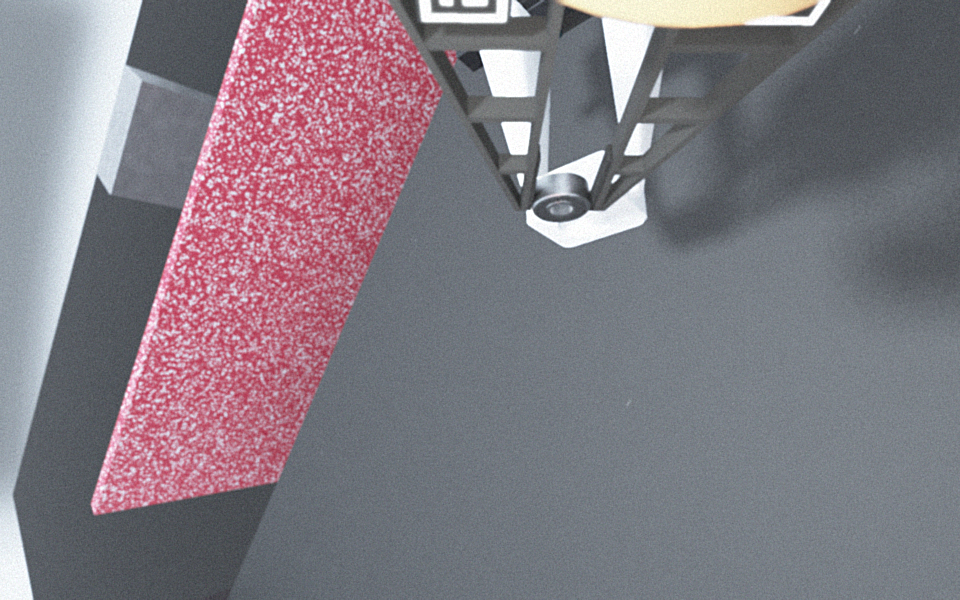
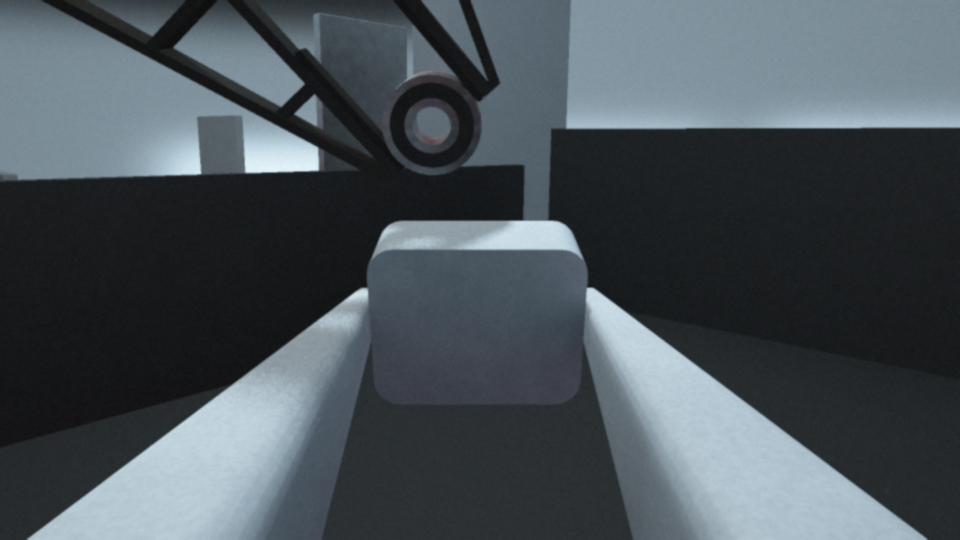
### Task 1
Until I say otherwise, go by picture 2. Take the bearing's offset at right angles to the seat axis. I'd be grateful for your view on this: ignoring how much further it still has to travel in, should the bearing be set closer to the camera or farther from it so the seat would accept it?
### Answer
farther

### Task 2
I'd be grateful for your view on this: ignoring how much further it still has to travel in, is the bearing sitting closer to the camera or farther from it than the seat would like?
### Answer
closer

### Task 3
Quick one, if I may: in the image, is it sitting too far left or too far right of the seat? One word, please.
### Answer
left

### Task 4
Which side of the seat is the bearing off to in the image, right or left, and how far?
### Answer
Left, 12.3 mm
